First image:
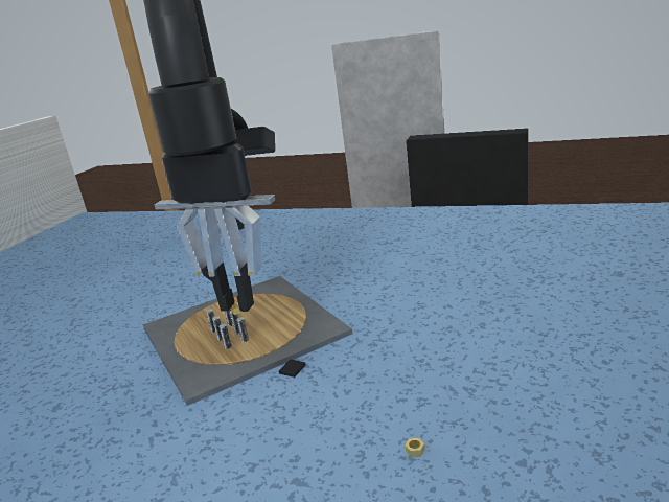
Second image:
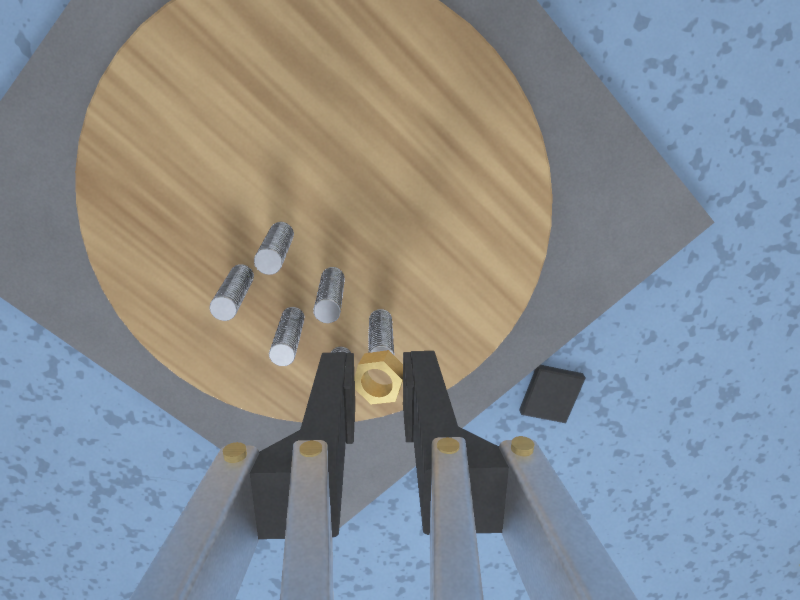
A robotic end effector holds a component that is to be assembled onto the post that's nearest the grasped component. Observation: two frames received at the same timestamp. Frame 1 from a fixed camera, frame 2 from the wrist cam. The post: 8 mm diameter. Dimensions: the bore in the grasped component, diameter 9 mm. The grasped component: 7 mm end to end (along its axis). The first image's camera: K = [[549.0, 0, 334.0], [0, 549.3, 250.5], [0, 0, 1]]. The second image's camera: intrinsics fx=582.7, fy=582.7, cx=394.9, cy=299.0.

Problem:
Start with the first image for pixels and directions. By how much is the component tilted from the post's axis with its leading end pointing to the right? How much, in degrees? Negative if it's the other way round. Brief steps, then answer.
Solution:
Leading end at [239, 311]
10 mm back along its center line: [235, 303]
If it were straight, that would be at [237, 302]
The difference has a component of 2.1 px to the left
At about 0.98 px/mm, that's 2.1 / 0.98 = 2.1 mm
Its rear end leans asin(2.1 / 10) = 12° that way, so its leading end points to the right
Answer: 12

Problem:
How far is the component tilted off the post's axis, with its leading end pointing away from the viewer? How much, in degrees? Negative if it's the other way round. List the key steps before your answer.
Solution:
If it were straight, the component would be seen about 63° from end-on
It's seen about 72° from end-on
Its rear end leans 72 - 63 = 9° away from the viewer, so its leading end points toward the viewer
Answer: -9

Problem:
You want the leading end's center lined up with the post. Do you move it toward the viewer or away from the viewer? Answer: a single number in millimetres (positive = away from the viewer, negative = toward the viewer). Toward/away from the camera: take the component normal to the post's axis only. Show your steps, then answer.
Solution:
The first image: leading end at [239, 311], post at [240, 318]
The second image: leading end at [382, 370], post at [381, 357]
Let g be the gap along the axis, d the offset away from the first image's camera, and s the offset to the right in the first image
s ≈ 0.5 mm
In the first image it looks 7.9 mm out along the axis: 0.89 g + 0.46 d = 7.9
In the second image it looks 3.8 mm out along the axis: 0.5 g - 0.76 d - 0.42 s = 3.8
Solving: g = 8.7 mm, d = 0.4 mm
Answer: -0.4
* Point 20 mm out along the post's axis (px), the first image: [236, 302]
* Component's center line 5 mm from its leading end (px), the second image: [378, 379]
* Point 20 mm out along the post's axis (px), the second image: [382, 394]
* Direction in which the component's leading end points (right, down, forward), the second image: [0.22, -0.39, 0.89]
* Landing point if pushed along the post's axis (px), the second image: [382, 355]
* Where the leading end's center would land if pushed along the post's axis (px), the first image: [240, 318]

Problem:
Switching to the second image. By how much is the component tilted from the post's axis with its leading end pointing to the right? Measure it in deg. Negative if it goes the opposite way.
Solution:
15
